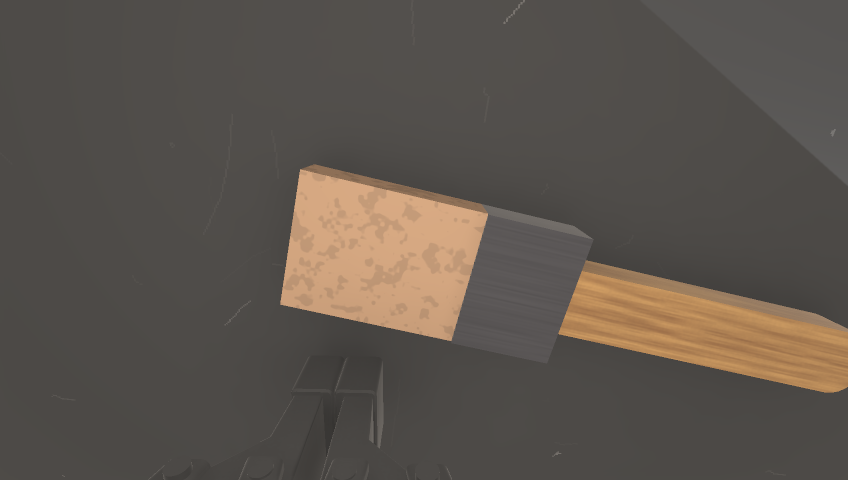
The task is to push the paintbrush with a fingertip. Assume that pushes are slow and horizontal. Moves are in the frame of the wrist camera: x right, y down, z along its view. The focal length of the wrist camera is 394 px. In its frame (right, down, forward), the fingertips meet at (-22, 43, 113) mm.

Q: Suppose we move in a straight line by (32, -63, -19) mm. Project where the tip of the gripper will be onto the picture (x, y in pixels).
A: (466, 159)

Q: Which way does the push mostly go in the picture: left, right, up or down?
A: up

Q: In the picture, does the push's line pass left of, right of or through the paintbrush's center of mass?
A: Left of it

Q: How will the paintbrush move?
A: It slides, and turns clockwise by about 40° (seen from above).
